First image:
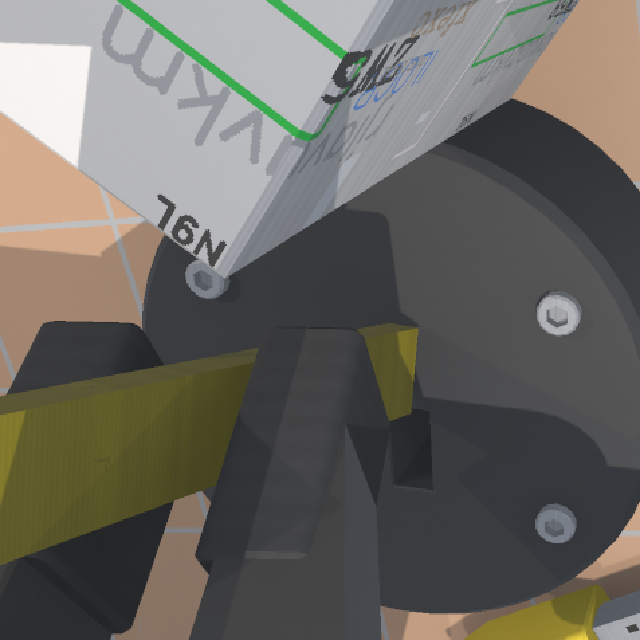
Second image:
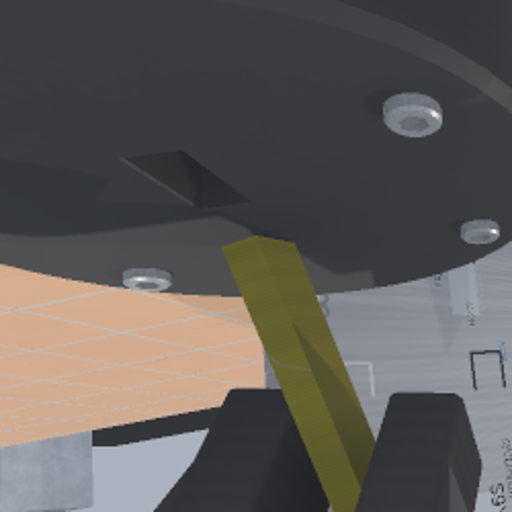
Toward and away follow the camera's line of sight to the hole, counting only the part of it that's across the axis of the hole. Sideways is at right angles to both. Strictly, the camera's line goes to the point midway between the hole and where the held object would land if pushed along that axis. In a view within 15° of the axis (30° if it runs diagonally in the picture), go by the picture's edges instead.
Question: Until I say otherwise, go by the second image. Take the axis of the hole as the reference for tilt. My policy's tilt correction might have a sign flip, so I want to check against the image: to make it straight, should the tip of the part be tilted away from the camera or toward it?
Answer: The tip should be tilted away from the camera.
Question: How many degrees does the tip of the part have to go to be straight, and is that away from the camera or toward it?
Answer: 9°, away from the camera
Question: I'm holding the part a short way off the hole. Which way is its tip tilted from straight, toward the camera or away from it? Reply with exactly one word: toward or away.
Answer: toward
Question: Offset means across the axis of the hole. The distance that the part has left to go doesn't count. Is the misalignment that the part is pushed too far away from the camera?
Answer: Yes
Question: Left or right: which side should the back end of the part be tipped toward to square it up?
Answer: Left
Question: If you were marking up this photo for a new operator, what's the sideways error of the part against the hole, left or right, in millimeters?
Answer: Right, 5.9 mm
